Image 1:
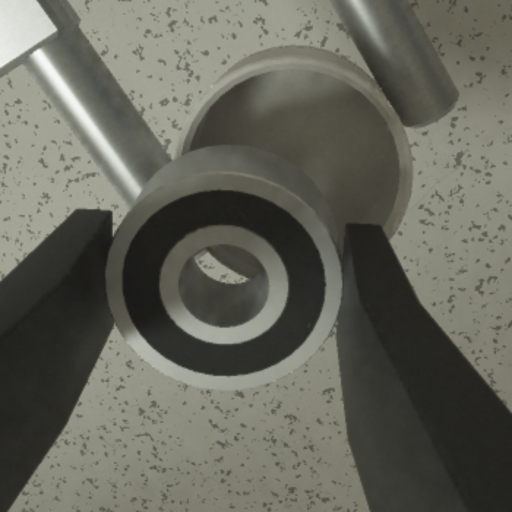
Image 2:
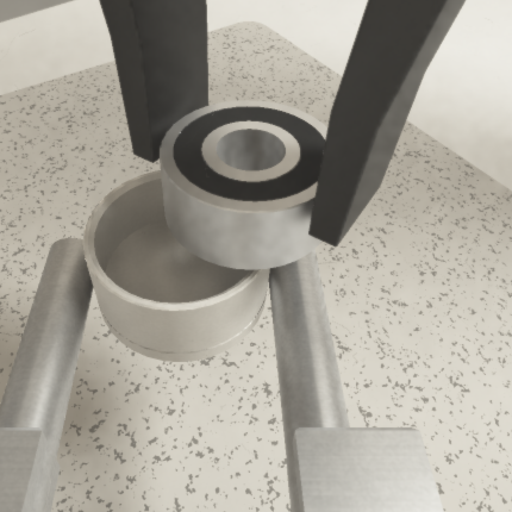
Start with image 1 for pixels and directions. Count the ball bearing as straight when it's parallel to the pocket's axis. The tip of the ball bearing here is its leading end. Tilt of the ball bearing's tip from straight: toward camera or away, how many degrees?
Toward, 2°
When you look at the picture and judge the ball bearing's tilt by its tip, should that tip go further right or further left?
The tip should go further right.
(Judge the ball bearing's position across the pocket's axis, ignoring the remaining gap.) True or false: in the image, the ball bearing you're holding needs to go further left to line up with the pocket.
False
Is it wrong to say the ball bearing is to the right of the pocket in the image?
Yes
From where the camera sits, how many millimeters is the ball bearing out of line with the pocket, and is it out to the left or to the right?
9 mm, to the left
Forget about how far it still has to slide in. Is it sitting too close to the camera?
No
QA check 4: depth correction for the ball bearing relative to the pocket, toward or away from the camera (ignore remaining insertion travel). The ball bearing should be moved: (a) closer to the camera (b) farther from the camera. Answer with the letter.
a
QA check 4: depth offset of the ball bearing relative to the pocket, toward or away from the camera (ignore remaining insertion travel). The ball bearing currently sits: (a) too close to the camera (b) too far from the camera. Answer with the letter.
b
